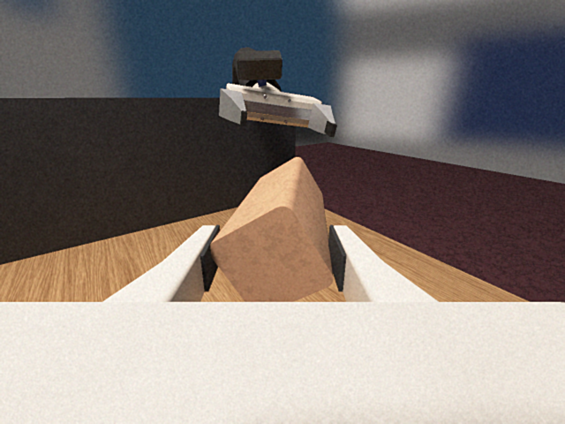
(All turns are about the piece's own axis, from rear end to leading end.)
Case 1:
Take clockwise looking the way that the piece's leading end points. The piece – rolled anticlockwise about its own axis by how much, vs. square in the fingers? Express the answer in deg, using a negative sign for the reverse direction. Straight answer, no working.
+31.6

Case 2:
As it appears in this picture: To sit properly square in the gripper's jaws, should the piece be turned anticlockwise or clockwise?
clockwise

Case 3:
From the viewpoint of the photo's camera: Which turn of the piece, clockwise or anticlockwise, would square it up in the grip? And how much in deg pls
31.6 degrees clockwise

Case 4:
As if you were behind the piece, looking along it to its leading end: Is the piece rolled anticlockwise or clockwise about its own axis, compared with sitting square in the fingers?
anticlockwise
